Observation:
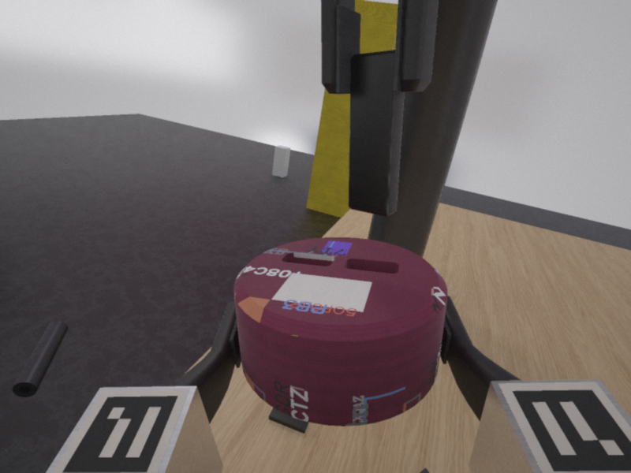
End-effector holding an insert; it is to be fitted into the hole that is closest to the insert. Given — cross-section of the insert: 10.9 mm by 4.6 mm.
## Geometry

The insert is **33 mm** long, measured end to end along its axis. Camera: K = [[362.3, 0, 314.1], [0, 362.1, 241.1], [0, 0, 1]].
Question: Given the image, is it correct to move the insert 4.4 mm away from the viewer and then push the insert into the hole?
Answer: Not yet. That move goes the wrong way. Roll the insert 25.2 degrees anticlockwise, as seen from its rear end. Shift the insert 4.4 mm toward the viewer. Then slide it straight in.
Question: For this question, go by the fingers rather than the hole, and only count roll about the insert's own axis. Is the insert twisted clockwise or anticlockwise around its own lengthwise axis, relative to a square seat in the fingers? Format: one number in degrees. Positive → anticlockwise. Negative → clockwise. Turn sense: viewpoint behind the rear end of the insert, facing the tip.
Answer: -10.0
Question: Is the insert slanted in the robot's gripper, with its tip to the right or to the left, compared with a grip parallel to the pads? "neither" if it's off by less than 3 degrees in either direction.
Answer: neither
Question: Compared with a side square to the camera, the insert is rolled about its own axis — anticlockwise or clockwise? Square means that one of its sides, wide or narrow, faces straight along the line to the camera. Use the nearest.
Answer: clockwise
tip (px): [371, 211]
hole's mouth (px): [371, 265]
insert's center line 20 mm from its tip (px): [375, 120]
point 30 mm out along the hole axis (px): [377, 131]
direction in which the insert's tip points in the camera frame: [0.02, 0.93, 0.36]
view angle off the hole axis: 65.3 degrees
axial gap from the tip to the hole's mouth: 11.8 mm
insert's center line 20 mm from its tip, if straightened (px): [375, 120]
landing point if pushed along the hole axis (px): [369, 257]
